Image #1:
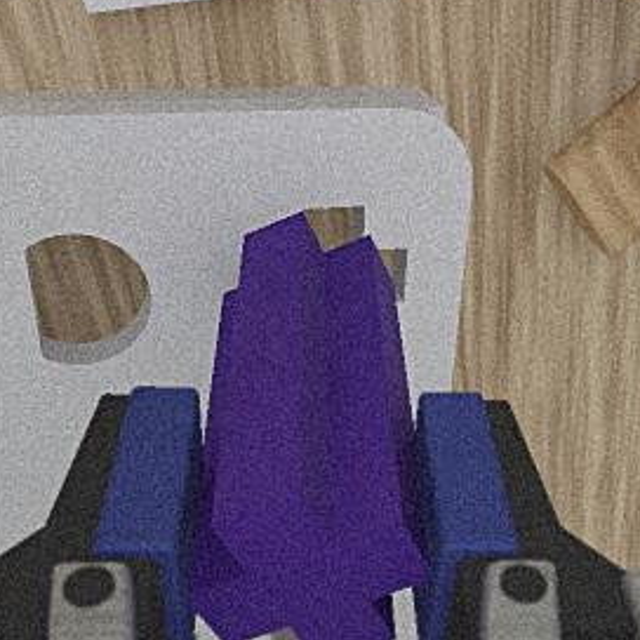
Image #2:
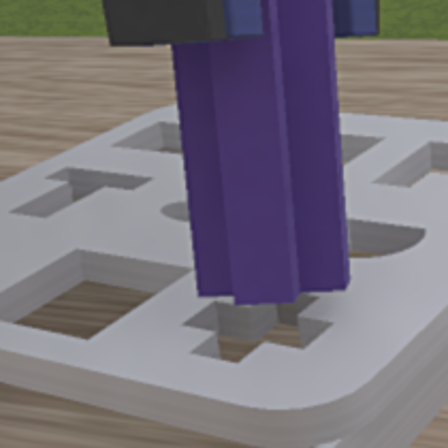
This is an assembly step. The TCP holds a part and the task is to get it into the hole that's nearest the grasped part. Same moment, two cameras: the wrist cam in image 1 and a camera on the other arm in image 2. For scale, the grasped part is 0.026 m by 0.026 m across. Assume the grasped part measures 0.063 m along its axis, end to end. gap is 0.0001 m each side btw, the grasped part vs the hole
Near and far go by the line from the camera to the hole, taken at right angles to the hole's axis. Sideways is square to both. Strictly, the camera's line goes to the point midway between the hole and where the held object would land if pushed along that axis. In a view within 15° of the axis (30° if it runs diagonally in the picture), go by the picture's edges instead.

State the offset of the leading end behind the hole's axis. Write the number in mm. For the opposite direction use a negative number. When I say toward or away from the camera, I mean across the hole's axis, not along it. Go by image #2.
3.4
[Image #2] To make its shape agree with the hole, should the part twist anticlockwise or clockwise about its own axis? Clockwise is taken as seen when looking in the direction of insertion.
Clockwise
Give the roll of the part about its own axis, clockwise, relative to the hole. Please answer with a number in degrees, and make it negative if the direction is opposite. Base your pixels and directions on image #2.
-26.6
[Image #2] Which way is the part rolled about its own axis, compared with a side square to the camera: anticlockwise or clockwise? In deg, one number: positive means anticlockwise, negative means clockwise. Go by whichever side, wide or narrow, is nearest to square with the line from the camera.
-9.6
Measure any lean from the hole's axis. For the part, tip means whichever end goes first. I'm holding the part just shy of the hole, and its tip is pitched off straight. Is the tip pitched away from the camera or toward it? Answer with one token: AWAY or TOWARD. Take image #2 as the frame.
TOWARD
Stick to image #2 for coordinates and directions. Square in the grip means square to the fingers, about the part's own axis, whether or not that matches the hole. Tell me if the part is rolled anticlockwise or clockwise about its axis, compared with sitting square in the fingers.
Anticlockwise
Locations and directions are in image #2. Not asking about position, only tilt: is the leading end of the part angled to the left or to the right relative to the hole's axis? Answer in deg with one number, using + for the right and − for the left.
-3.5
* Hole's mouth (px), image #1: (332, 281)
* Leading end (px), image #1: (309, 288)
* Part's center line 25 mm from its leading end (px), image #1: (309, 380)
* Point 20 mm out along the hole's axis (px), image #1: (366, 336)
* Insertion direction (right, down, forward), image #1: [-0.31, -0.53, 0.79]
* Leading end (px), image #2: (275, 288)
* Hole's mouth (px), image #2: (256, 324)
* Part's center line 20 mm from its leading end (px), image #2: (265, 175)
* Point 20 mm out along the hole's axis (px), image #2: (240, 218)
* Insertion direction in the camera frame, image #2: [0.08, 0.86, 0.51]
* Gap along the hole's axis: 4.7 mm
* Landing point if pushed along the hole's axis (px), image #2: (279, 312)
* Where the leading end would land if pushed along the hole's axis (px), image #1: (302, 276)
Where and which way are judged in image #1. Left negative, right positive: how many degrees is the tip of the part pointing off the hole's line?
14.4°
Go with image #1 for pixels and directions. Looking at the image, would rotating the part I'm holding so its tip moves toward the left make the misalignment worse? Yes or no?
No
